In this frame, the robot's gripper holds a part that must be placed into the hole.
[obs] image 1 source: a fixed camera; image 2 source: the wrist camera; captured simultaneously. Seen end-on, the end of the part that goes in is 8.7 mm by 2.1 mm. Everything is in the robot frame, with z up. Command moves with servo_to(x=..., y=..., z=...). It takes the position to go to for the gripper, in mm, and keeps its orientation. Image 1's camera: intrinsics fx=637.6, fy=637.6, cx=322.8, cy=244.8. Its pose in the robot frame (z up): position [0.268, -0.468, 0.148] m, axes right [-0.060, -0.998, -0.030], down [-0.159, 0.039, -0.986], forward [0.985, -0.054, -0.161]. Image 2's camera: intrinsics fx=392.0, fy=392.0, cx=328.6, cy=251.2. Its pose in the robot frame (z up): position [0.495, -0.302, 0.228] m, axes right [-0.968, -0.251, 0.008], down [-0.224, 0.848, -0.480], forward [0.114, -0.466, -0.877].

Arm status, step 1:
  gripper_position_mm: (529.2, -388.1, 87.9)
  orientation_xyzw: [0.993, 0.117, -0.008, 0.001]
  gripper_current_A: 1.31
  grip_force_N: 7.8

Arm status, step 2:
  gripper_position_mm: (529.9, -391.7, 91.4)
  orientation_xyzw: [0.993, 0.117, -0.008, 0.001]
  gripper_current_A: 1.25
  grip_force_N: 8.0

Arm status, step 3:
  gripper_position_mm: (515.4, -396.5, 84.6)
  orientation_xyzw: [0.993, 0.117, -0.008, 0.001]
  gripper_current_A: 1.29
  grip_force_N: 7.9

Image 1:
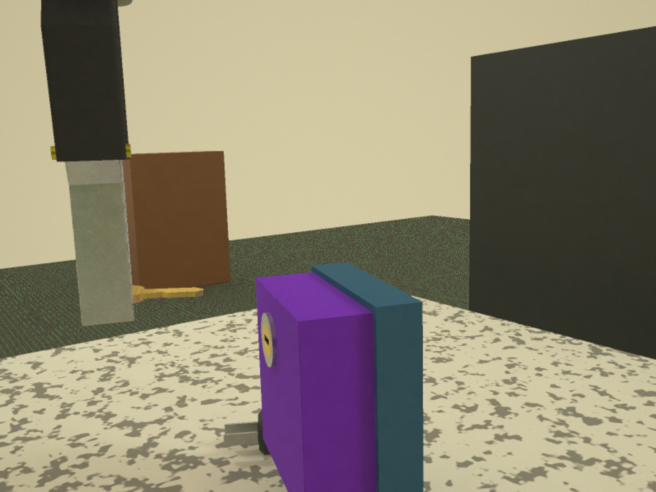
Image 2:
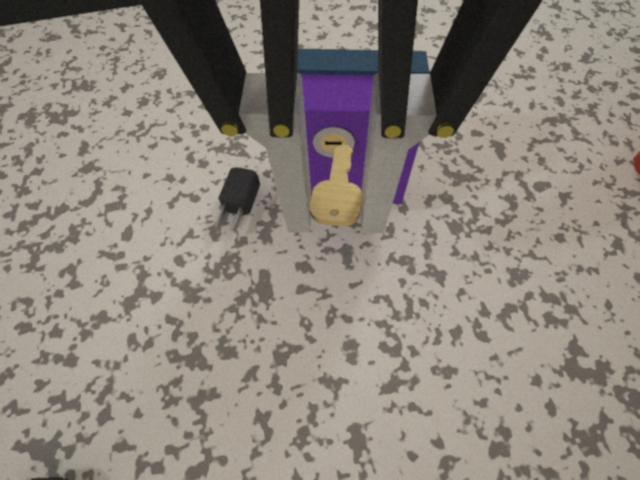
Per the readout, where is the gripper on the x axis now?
515.4 mm
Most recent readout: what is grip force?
7.9 N
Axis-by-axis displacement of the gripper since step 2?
(-14.5, -4.8, -6.8)
